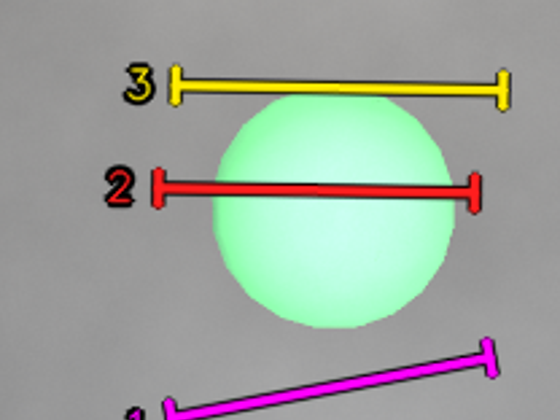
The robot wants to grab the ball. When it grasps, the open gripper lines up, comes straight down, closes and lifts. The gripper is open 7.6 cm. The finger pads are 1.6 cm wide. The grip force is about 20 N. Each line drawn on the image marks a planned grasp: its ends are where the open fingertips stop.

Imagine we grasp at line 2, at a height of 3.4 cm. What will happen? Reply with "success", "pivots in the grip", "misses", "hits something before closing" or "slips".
success
